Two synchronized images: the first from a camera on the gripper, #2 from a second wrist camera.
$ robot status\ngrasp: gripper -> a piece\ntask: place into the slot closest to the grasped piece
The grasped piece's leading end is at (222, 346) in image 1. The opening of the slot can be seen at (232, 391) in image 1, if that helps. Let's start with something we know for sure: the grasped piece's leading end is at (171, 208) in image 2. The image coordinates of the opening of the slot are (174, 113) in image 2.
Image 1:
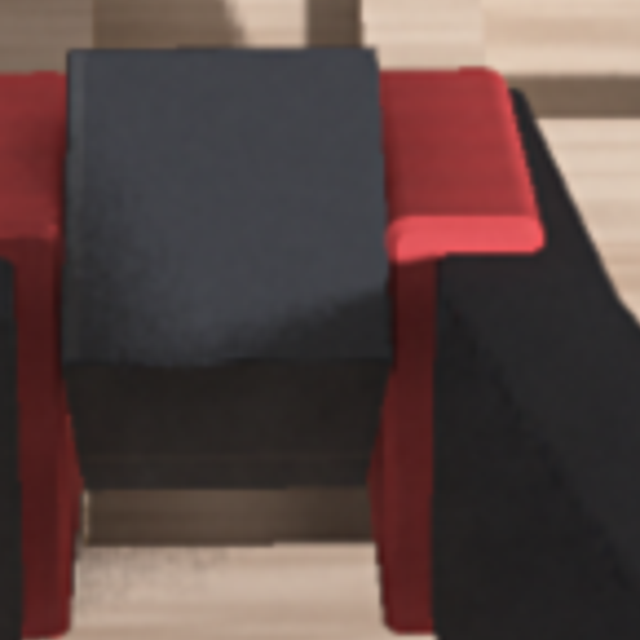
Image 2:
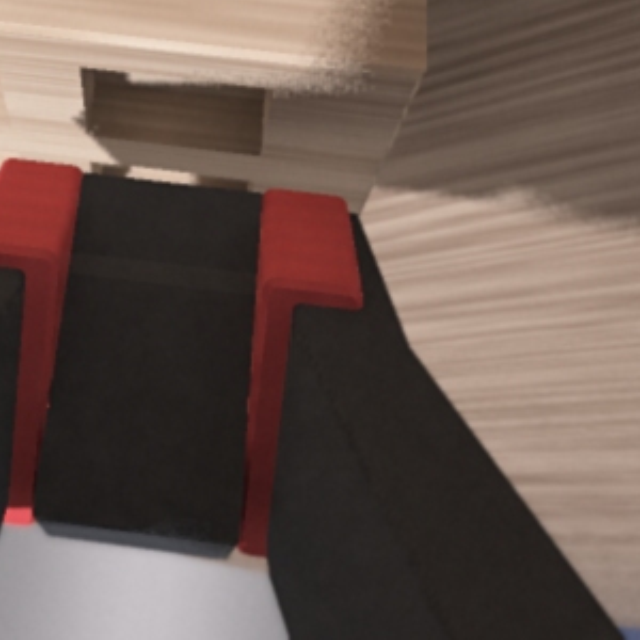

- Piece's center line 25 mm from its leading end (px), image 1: (224, 200)
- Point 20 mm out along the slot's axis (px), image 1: (237, 292)
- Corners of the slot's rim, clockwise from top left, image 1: (88, 246), (372, 243), (385, 544), (84, 548)
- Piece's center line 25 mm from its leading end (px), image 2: (135, 538)
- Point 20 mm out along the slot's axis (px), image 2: (147, 348)
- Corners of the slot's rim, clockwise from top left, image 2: (79, 66), (274, 89), (260, 156), (87, 135)
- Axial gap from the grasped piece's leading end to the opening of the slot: 8.4 mm
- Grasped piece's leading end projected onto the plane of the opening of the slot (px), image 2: (181, 116)
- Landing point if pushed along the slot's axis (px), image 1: (221, 385)
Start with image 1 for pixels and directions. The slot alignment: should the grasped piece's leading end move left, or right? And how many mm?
Right, 0.6 mm
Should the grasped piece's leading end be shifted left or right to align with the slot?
Right
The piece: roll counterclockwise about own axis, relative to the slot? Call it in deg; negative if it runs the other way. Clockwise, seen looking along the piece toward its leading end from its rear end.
0
